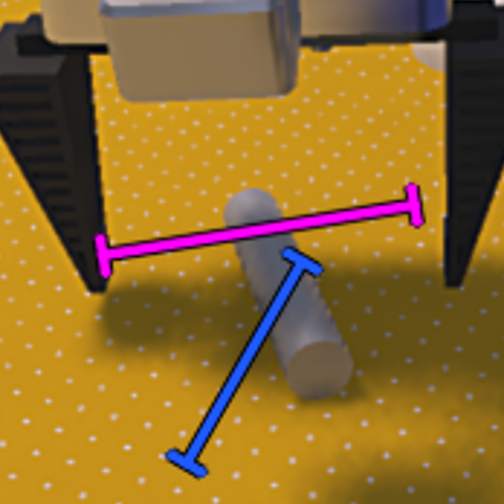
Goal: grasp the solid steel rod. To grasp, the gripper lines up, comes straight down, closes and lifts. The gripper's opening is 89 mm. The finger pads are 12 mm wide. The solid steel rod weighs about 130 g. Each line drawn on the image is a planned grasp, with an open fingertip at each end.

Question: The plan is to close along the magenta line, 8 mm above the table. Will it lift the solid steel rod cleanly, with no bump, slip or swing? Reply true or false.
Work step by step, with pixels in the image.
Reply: Open fingertips: (102, 255) and (414, 205)
Way in: clear.
The fingers overlap it by 8 mm from their tips.
Width at the pads: 15 mm
Once gripped, the pads press on it head-on.
Weight: about 130 g
Center of mass: (282, 284), 32 mm horizontally from the middle of where it's gripped
The pads can hold that.
Answer: true
